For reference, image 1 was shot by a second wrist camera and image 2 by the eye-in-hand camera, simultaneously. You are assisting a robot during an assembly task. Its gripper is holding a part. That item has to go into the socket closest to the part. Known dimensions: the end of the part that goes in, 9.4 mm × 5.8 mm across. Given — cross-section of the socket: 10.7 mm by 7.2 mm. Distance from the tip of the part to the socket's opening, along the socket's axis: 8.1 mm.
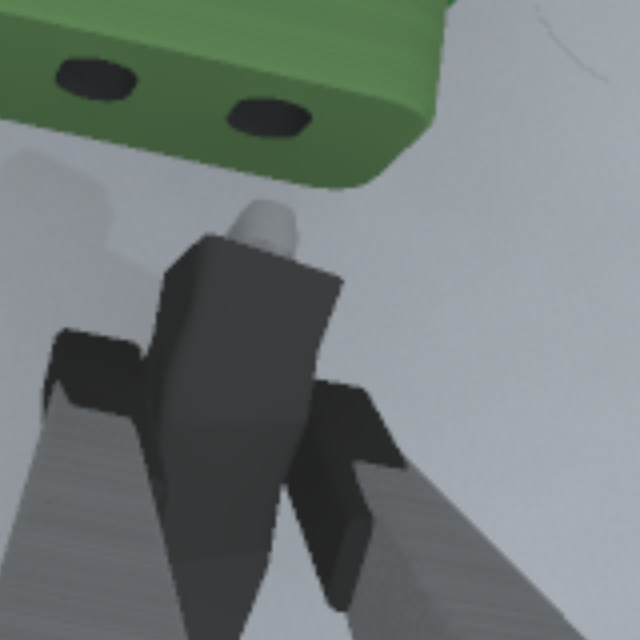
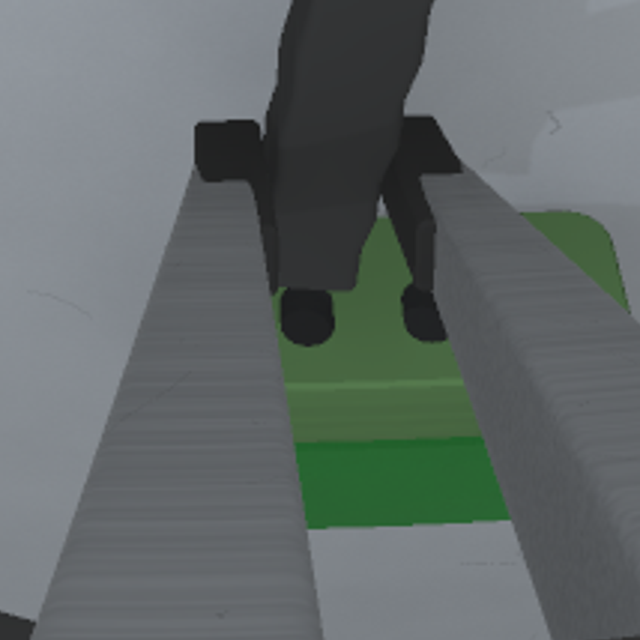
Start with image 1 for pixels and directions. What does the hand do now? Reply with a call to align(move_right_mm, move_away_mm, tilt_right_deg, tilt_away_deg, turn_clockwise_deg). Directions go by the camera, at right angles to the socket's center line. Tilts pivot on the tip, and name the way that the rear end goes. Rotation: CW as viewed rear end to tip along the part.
align(-1.3, -2.4, 6, 2, -2)
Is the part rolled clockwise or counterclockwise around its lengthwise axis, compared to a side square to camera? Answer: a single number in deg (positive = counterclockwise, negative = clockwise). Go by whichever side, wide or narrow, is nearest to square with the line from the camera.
-11.9
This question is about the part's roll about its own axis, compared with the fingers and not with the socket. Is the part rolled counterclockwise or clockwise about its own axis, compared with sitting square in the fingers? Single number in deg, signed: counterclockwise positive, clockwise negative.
-3.5
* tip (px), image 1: (268, 211)
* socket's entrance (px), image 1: (268, 118)
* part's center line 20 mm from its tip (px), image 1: (211, 418)
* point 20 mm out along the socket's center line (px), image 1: (235, 328)
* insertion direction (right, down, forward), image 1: [0.19, -0.93, 0.32]
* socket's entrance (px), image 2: (307, 313)
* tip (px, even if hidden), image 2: (295, 264)
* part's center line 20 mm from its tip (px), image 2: (320, 162)
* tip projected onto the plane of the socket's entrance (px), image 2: (293, 300)
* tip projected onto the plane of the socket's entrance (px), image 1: (281, 129)
